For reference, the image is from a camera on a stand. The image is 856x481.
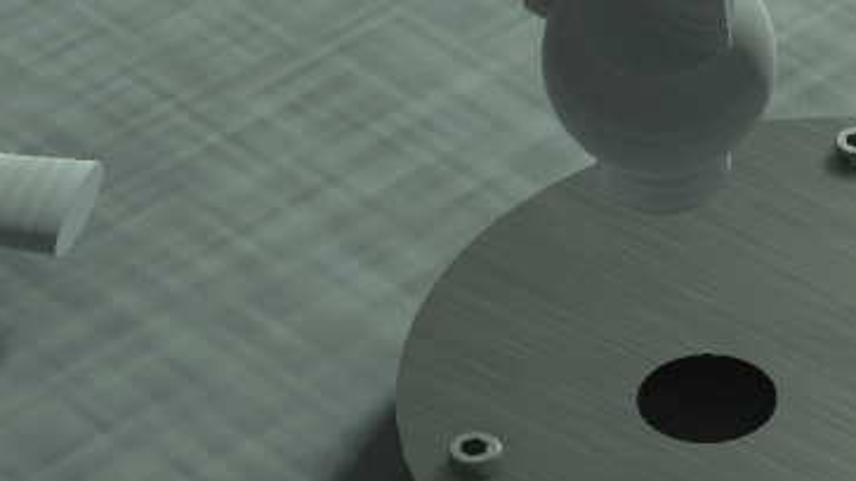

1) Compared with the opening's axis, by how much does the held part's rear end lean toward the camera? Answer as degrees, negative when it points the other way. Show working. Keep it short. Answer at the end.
If it were straight, the held part would be seen about 54° from end-on
It's seen about 30° from end-on
Its rear end leans 54 - 30 = 24° toward the camera, so its lower end points away from the camera
Final answer: 24
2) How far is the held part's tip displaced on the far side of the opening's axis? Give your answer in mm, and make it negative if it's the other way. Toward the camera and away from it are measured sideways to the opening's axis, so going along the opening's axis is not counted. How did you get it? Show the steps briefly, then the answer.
Lower end at [664, 159], opening at [707, 398]
Gap along the axis ≈ 30.9 mm
Pushed straight in, it lands at [671, 371]
Its miss has a component of 28.2 px away from the camera
Scale that way ≈ 5.34 px/mm
Offset = 28.2 / 5.34 = 5.3 mm
Final answer: 5.3
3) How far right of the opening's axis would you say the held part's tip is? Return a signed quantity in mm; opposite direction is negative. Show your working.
Lower end at [664, 159], opening at [707, 398]
Gap along the axis ≈ 30.9 mm
Pushed straight in, it lands at [671, 371]
Its miss has a component of 35.0 px left
Scale that way ≈ 8.45 px/mm
Offset = 35.0 / 8.45 = 4.1 mm
Final answer: -4.1
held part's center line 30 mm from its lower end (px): [657, 20]
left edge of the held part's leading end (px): [600, 161]
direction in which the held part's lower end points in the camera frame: [-0.02, 0.38, 0.92]
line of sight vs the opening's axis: 51°
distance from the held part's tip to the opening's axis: 6.7 mm
